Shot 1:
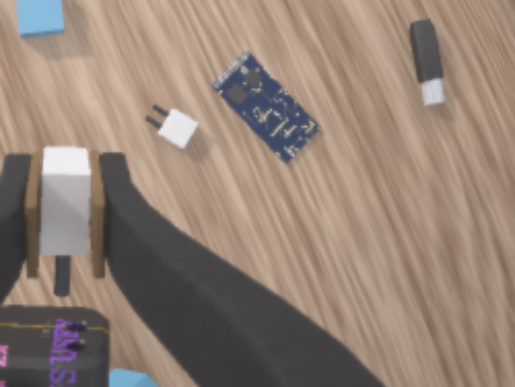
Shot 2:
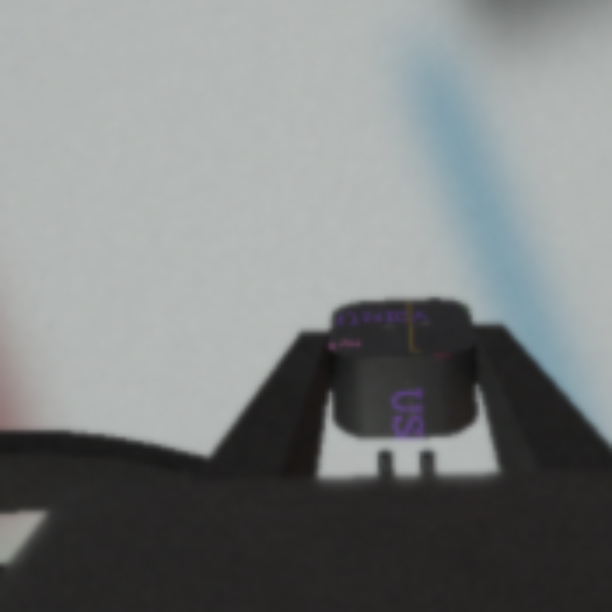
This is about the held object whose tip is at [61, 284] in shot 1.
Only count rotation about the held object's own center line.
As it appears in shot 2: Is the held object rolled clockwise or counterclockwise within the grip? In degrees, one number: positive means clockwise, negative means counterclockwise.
0
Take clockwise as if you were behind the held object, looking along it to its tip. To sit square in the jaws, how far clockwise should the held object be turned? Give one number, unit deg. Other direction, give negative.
0
